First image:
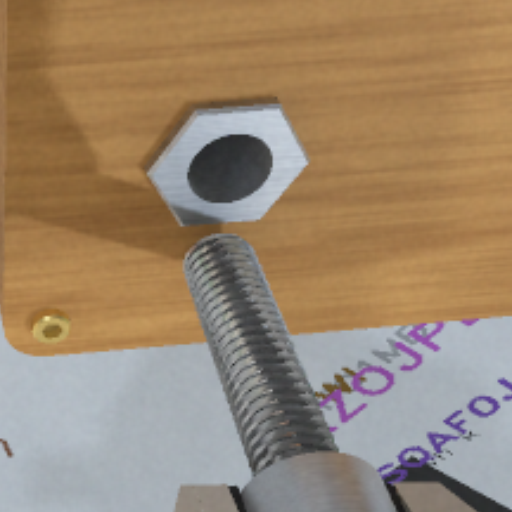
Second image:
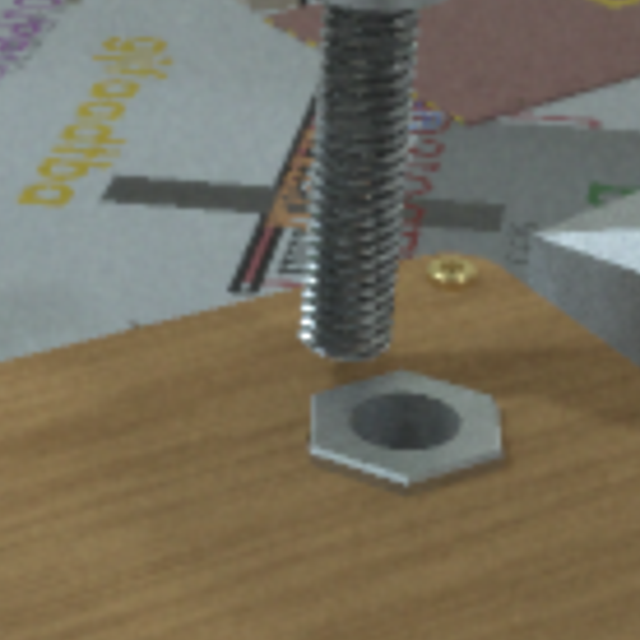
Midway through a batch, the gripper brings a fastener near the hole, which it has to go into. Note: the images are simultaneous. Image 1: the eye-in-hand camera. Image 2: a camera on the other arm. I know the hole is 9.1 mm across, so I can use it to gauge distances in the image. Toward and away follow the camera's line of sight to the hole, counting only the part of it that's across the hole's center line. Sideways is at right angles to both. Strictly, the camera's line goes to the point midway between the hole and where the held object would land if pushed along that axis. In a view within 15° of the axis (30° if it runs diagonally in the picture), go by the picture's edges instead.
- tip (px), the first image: (217, 259)
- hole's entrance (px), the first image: (230, 169)
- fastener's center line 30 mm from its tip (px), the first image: (303, 483)
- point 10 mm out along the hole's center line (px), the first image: (263, 228)
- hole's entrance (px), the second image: (404, 421)
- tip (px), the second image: (345, 341)
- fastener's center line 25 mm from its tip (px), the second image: (366, 64)
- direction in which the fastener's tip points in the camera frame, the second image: [-0.04, 0.91, 0.41]
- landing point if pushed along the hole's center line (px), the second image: (344, 360)
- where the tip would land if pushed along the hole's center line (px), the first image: (212, 248)
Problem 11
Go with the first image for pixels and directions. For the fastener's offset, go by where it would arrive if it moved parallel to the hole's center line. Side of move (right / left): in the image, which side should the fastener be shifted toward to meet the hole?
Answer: Right
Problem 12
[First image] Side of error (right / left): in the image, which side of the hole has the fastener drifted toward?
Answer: Left
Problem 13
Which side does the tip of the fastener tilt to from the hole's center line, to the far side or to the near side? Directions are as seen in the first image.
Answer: far side
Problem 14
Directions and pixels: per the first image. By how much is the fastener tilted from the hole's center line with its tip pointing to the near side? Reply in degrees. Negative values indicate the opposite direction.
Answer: -1.9
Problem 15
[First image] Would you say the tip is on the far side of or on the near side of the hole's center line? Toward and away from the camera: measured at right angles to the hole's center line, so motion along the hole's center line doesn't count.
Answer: far side
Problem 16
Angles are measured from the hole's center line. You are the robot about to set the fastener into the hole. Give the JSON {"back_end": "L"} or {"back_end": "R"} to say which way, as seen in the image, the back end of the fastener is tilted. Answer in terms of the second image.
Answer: {"back_end": "R"}
